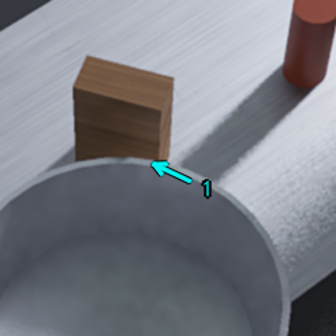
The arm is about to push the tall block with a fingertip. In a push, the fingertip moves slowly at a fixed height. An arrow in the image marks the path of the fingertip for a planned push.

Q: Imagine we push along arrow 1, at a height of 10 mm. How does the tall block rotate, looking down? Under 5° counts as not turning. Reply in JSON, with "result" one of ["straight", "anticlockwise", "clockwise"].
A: {"result": "straight"}
